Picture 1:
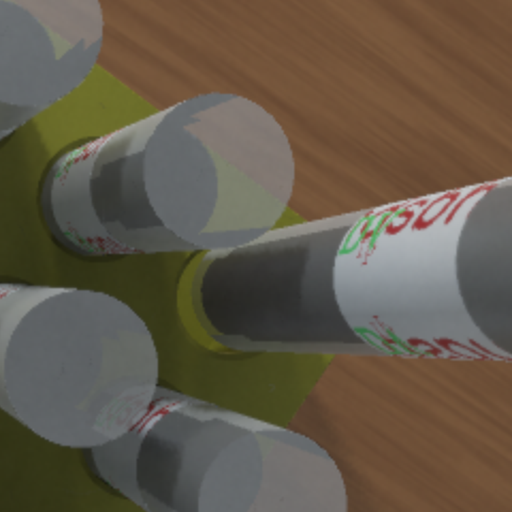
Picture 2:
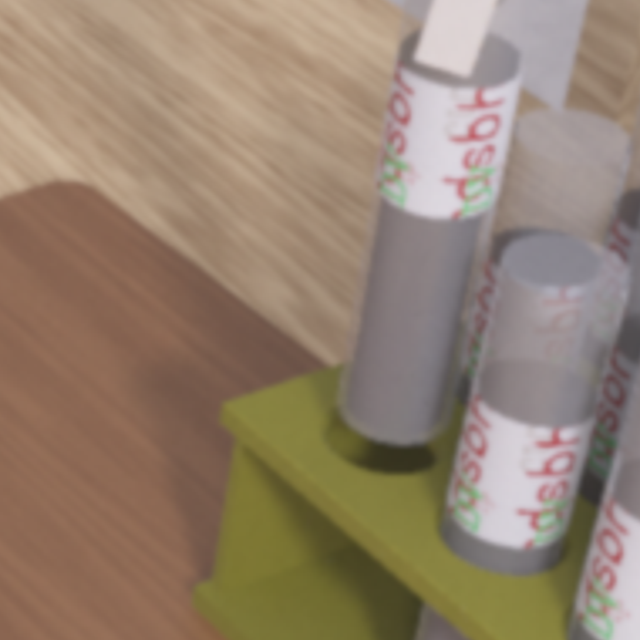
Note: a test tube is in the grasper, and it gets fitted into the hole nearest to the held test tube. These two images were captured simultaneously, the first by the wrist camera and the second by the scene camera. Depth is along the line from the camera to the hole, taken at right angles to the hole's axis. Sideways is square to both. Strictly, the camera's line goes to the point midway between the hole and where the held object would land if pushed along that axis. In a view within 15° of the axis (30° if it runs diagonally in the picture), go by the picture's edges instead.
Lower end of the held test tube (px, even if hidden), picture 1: (244, 294)
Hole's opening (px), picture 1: (233, 298)
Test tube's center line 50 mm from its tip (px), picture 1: (372, 282)
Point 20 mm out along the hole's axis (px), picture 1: (274, 301)
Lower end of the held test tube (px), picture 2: (393, 411)
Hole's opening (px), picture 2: (383, 436)
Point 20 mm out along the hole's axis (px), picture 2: (398, 362)
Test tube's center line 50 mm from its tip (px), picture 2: (428, 224)
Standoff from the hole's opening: 7.9 mm
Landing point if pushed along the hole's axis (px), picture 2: (387, 440)
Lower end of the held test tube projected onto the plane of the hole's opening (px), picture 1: (229, 293)

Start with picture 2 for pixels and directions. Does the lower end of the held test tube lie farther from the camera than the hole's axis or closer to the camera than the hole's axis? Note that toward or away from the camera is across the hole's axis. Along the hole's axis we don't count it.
Closer

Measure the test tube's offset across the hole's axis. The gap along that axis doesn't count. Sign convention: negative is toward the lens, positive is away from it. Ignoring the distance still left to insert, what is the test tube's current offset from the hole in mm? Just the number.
-1.2

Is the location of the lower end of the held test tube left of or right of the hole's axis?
Right

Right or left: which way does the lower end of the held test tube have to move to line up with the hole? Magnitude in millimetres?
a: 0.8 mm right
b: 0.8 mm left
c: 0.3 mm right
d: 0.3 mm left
b

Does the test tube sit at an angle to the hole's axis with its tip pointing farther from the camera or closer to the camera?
Farther

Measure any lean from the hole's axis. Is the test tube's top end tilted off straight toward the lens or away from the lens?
Toward the lens, 3 degrees.
